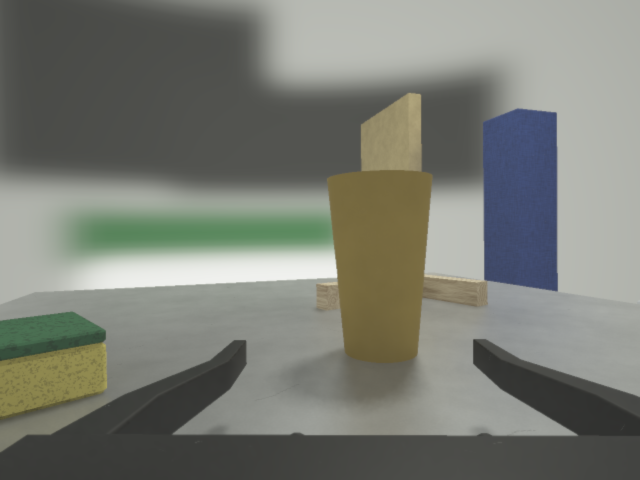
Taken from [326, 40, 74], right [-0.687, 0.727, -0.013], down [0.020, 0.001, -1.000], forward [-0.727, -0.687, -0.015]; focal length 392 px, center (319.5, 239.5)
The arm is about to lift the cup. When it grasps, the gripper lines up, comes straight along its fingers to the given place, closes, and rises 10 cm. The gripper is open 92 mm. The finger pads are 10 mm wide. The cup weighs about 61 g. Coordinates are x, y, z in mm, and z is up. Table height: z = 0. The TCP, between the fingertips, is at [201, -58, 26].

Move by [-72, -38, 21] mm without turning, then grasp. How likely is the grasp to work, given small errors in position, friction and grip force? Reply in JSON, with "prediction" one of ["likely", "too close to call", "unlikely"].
{"prediction": "too close to call"}
